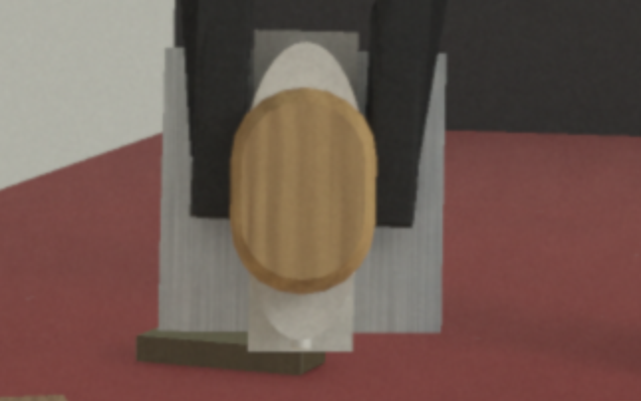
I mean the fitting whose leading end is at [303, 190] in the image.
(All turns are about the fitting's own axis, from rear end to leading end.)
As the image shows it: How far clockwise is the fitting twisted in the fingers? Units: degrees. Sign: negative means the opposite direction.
-2

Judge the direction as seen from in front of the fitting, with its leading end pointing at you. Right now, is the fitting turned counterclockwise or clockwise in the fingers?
counterclockwise

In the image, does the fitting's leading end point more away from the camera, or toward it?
toward
